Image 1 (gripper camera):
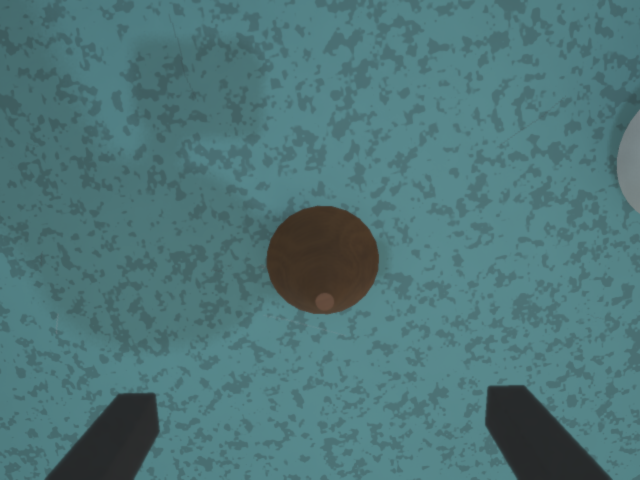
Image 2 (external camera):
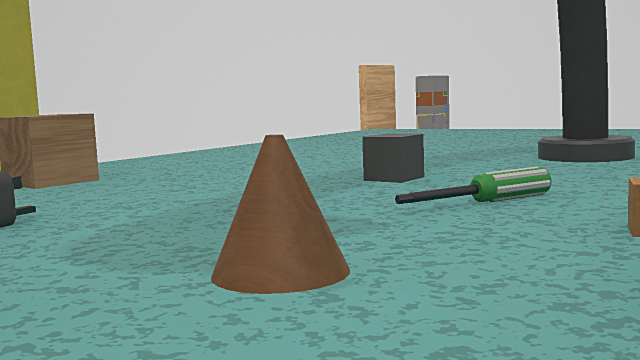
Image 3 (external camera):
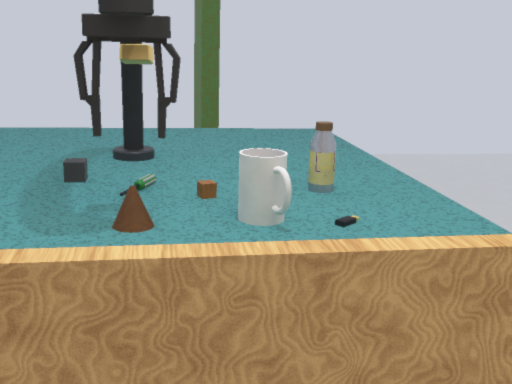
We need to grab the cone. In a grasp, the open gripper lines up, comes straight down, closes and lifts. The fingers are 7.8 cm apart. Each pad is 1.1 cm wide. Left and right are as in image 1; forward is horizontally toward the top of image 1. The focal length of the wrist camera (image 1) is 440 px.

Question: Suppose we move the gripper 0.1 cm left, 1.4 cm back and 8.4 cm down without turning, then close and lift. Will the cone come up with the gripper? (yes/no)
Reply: no

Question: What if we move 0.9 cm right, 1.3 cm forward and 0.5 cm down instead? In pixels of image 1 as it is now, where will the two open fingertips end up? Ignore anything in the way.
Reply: [197, 354] and [518, 347]

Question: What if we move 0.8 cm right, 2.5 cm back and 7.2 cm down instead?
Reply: [244, 361] and [435, 357]

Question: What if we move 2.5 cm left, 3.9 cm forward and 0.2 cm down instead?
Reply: [31, 250] and [384, 243]
